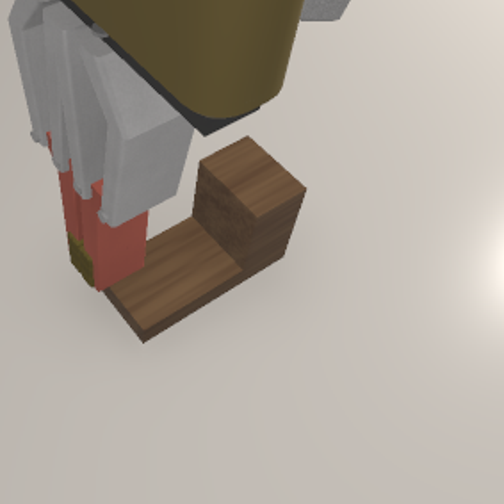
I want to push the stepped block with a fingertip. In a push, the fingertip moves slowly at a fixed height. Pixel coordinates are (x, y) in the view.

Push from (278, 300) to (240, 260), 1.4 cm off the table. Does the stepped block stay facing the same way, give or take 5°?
Yes
